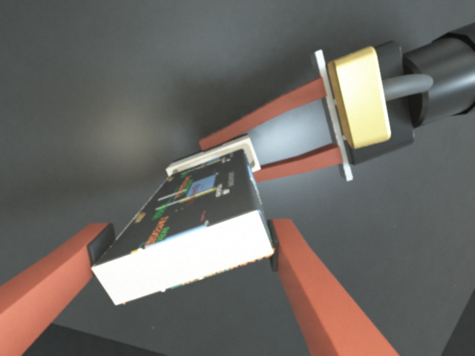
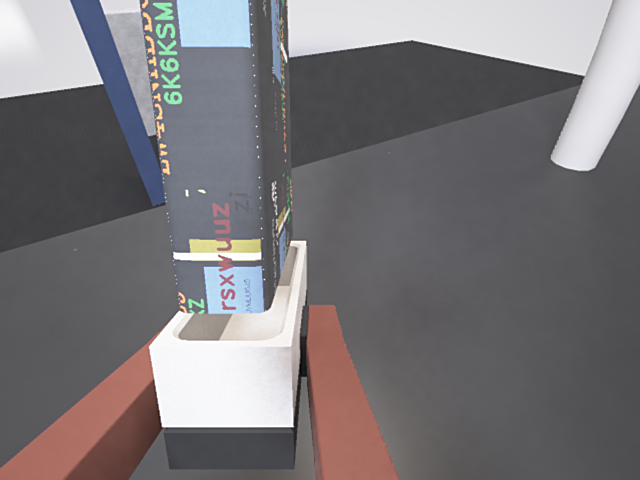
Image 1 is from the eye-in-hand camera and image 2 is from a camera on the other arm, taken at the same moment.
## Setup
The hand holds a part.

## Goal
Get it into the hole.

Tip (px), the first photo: (210, 172)
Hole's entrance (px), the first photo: (213, 169)
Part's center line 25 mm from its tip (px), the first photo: (207, 181)
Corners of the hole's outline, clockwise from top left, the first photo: (170, 171), (247, 142), (256, 167), (181, 194)
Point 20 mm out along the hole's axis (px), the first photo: (211, 175)
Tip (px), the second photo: (252, 261)
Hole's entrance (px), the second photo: (255, 275)
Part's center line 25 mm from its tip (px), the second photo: (248, 187)
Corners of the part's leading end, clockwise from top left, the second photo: (243, 233), (293, 233), (269, 313), (174, 313)
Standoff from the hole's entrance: 3.8 mm
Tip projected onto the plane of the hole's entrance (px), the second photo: (253, 271)
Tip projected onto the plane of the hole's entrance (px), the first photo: (210, 171)

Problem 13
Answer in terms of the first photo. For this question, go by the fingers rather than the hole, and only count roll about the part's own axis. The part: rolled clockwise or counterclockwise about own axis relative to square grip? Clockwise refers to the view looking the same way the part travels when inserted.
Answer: Counterclockwise

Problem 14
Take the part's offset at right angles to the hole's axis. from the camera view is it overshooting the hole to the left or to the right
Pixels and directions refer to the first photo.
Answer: to the left

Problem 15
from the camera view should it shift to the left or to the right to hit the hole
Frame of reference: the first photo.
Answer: to the right

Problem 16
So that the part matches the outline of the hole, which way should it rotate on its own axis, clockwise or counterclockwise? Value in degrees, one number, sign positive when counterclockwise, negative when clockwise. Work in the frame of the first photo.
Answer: 0

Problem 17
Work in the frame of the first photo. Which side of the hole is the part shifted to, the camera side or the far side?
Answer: The far side, 3.2 mm.

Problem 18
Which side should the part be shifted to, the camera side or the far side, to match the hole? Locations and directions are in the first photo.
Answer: The camera side, 3.2 mm.

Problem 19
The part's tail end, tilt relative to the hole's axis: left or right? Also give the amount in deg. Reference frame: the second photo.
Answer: 0°
